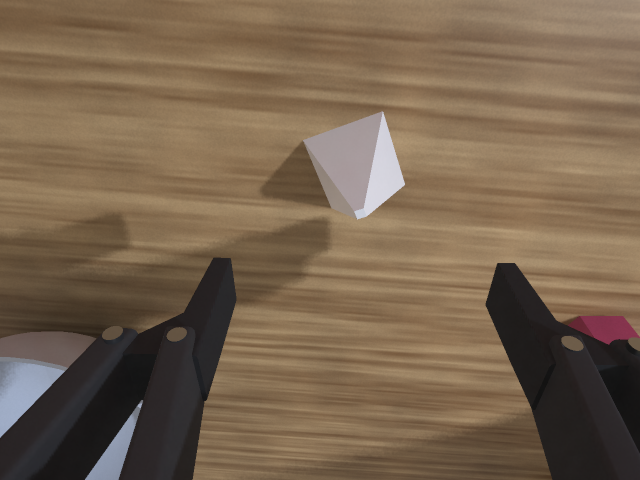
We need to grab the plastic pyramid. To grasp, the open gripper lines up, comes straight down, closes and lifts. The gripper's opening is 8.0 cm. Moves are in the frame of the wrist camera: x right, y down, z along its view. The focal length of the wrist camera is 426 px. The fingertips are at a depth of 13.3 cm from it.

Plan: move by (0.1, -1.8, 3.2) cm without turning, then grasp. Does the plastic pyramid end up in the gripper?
No

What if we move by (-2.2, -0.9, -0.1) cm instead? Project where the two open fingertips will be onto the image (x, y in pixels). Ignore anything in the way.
(164, 250) and (421, 255)

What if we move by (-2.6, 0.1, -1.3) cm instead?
(132, 288) and (416, 294)

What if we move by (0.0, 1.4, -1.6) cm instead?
(222, 335) and (514, 342)

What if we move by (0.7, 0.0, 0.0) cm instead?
(256, 279) and (513, 284)

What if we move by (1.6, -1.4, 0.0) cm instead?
(284, 235) and (541, 240)
